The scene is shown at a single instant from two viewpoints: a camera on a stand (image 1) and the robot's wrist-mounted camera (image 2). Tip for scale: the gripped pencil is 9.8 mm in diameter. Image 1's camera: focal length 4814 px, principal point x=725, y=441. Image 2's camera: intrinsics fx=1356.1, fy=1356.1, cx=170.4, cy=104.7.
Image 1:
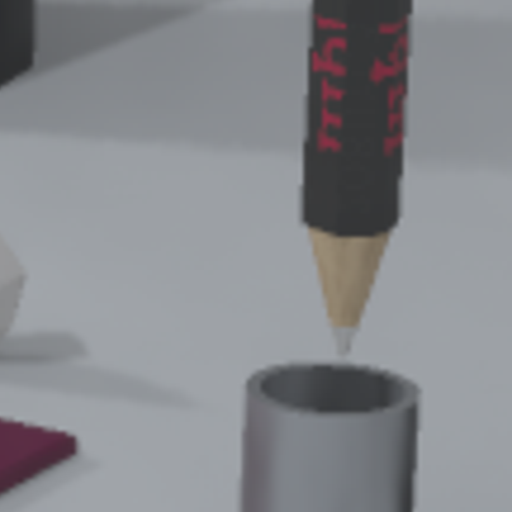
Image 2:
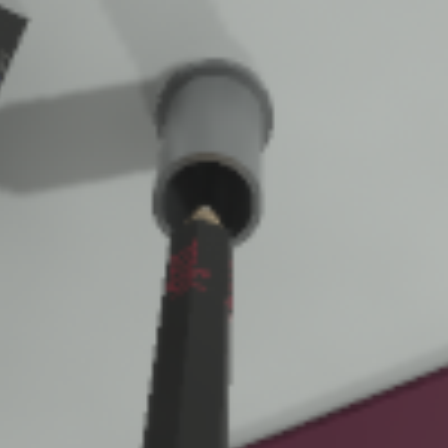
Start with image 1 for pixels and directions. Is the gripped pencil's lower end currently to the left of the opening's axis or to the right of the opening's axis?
right
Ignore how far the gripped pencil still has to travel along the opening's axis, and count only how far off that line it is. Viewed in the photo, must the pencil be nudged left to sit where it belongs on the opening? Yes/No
Yes
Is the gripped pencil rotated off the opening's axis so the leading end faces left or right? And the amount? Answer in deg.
0.1° right
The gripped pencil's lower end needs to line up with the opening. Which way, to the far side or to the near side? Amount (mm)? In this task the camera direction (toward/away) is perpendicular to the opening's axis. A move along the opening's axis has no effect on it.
0.7 mm to the far side
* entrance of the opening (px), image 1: x=333, y=389
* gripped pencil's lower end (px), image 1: x=342, y=355
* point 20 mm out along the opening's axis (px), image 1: x=344, y=194
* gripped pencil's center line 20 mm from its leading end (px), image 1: x=353, y=159
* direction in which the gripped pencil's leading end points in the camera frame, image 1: [-0.08, 0.94, 0.32]
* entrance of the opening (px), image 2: x=207, y=203
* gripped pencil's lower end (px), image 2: x=205, y=208
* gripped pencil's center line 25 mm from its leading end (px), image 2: x=199, y=285
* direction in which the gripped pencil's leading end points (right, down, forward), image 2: [0.06, -0.34, 0.94]
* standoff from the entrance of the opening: 3.8 mm
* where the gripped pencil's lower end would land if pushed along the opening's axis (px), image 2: x=206, y=198
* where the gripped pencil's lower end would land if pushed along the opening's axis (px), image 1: x=340, y=391
